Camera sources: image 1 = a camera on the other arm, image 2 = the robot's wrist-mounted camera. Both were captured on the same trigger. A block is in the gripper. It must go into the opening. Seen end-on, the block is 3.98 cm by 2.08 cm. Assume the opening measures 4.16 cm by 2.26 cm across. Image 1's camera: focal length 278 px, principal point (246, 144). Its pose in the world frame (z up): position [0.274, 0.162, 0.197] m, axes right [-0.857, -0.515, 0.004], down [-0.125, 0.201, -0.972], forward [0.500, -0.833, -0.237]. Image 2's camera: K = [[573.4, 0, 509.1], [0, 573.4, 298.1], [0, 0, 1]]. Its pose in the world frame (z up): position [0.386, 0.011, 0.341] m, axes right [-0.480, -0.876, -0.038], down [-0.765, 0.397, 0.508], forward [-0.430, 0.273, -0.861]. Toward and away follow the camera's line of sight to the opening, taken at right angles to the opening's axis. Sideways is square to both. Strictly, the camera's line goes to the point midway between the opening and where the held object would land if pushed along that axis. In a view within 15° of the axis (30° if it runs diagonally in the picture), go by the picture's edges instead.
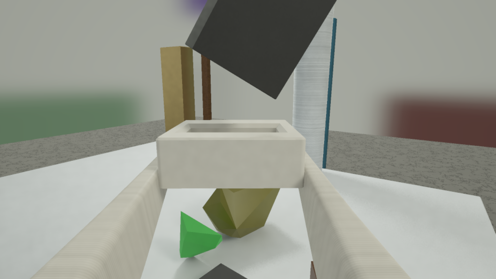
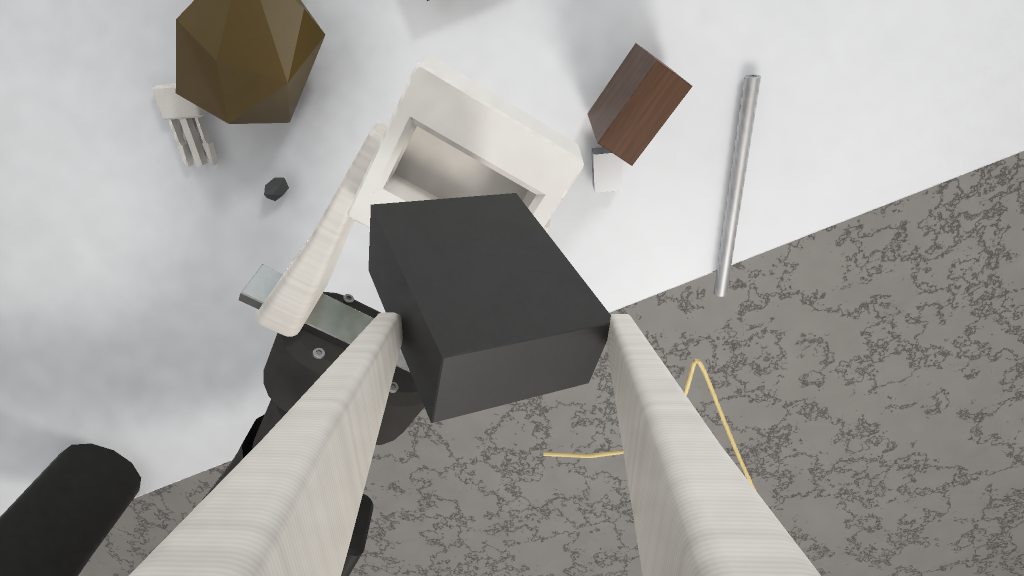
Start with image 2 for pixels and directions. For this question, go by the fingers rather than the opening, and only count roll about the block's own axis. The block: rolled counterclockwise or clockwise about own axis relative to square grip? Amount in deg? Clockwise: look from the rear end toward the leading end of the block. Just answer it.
13° clockwise

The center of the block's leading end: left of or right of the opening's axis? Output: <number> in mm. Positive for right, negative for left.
-1.0

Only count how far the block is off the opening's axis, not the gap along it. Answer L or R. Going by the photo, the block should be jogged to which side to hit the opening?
R

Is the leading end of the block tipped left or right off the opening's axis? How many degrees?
30° left

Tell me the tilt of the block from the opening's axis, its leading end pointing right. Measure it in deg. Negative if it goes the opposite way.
-30

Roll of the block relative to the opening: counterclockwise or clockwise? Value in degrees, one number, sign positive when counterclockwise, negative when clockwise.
+22

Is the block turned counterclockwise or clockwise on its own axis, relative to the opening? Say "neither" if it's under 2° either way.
Counterclockwise

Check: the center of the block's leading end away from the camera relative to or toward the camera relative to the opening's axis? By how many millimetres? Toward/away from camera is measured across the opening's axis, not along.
2.6 mm away

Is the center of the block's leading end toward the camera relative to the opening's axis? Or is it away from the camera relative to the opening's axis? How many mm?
2.6 mm away

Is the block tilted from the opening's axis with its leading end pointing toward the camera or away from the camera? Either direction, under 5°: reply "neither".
Toward
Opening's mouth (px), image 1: (232, 127)
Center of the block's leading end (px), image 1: (230, 72)
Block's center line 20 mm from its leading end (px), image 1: (254, 28)
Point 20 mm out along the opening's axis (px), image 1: (232, 81)
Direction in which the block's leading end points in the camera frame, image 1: [-0.51, 0.84, 0.19]
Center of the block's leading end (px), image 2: (442, 230)
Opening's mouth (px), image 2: (458, 193)
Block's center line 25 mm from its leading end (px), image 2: (477, 290)
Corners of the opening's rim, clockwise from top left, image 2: (413, 126), (536, 196), (499, 254), (381, 191)
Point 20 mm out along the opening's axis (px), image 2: (451, 217)
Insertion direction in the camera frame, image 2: [0.03, -0.49, 0.87]
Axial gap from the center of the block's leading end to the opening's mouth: 24.0 mm
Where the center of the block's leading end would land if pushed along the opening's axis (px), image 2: (453, 200)
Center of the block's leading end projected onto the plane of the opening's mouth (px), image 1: (231, 128)
